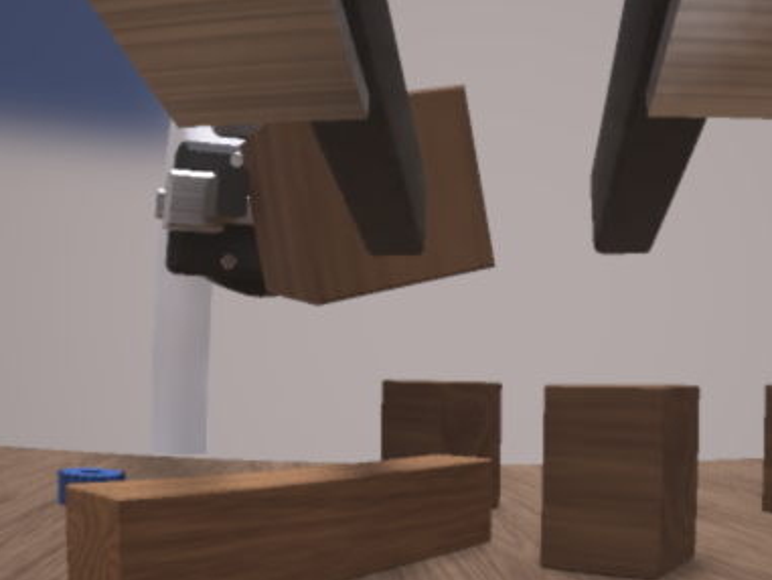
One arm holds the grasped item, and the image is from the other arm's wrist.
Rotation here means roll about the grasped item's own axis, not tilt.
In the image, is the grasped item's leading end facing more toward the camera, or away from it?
Toward
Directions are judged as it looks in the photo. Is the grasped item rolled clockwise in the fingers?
No
